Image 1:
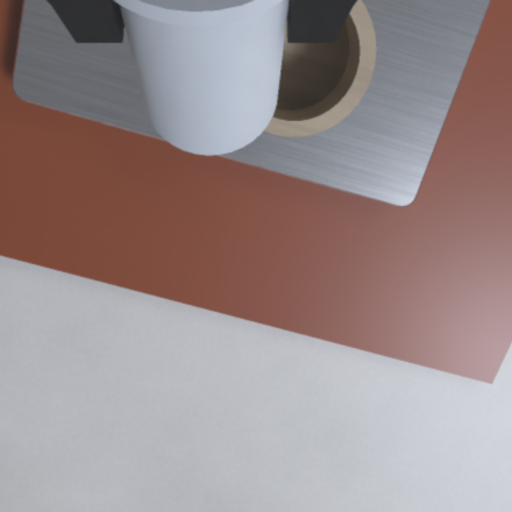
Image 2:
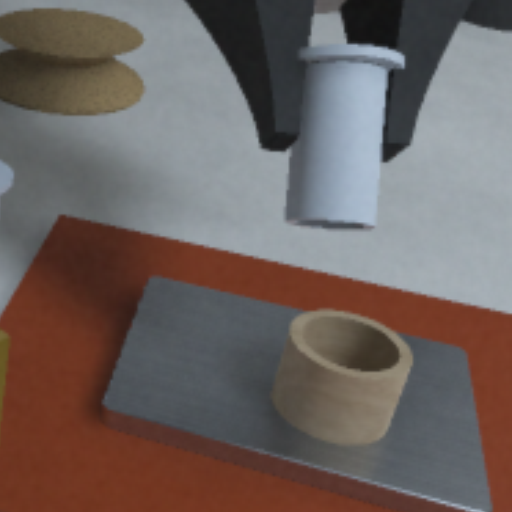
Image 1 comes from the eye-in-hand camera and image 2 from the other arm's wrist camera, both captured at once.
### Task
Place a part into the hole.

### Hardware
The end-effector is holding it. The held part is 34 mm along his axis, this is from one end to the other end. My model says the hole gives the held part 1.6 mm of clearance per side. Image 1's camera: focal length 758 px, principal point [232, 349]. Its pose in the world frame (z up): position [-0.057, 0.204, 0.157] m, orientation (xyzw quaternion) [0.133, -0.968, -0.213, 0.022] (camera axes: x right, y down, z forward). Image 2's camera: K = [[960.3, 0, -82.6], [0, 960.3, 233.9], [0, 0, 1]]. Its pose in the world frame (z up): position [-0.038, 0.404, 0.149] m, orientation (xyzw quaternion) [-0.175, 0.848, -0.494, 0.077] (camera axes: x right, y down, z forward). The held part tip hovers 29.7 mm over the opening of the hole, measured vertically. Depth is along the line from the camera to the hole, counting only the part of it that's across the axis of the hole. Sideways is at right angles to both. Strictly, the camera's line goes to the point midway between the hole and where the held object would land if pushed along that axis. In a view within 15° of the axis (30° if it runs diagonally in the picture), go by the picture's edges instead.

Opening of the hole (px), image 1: [296, 55]
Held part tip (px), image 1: [210, 91]
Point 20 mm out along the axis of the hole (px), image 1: [305, 65]
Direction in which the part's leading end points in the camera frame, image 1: [0.00, 0.16, 0.99]
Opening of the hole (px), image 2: [350, 342]
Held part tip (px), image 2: [328, 224]
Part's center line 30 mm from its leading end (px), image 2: [340, 79]
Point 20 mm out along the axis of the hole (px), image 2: [376, 265]
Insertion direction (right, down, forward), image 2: [-0.04, 0.87, 0.50]
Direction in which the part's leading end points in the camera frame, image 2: [-0.11, 0.99, -0.07]
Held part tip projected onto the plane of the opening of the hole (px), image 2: [293, 343]
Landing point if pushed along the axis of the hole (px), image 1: [217, 71]
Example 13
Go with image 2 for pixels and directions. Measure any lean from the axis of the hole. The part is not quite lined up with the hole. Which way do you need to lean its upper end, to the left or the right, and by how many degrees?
To the right, 12°
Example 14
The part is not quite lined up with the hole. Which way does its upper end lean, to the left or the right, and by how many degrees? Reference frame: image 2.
To the left, 12°
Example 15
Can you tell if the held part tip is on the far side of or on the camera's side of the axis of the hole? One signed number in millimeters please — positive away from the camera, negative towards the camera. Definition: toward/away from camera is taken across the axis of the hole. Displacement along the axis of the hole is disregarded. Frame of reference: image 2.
-7.0
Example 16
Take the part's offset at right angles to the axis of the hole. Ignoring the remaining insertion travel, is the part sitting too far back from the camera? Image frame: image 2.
No.
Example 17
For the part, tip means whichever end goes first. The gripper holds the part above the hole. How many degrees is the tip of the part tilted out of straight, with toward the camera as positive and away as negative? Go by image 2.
+32°
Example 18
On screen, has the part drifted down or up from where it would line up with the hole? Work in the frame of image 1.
Down
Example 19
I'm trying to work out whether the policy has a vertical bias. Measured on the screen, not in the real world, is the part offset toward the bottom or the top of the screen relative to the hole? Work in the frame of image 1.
Bottom
